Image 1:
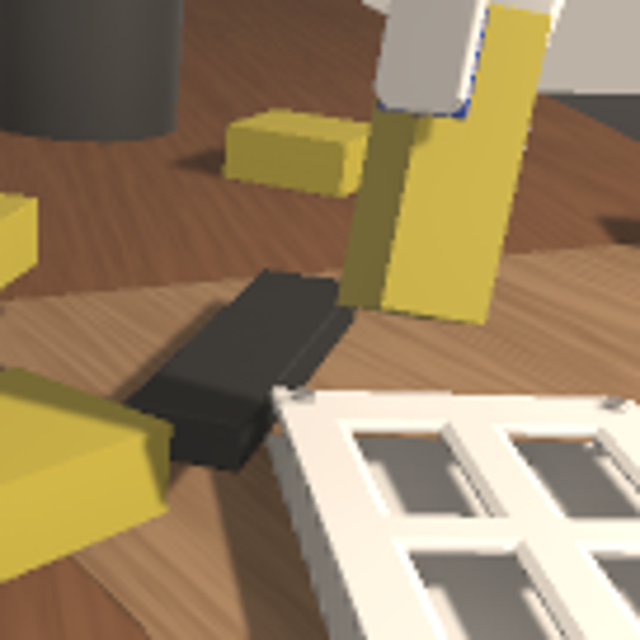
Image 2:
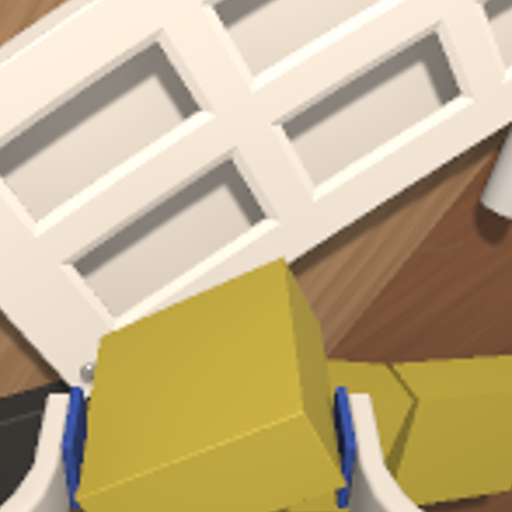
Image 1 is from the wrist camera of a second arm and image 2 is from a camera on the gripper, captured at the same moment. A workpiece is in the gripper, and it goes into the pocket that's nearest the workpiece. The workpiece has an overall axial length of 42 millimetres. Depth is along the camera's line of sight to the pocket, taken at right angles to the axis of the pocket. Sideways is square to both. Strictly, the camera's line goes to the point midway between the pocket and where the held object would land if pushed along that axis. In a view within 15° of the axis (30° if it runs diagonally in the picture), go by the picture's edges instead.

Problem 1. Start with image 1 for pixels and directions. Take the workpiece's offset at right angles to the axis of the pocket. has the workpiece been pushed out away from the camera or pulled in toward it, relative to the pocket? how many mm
pushed out away from the camera, 1.2 mm
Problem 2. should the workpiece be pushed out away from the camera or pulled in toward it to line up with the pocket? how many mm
pulled in toward the camera, 1.2 mm
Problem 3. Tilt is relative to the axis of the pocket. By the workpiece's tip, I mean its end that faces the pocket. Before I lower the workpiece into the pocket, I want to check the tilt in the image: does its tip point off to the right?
No
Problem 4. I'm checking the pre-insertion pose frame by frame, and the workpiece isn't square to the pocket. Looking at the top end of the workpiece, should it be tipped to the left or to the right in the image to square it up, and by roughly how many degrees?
To the left, about 3°
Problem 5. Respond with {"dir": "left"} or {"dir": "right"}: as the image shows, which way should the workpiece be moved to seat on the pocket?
{"dir": "right"}
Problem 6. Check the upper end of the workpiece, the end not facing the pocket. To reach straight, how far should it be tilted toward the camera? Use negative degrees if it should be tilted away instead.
17°
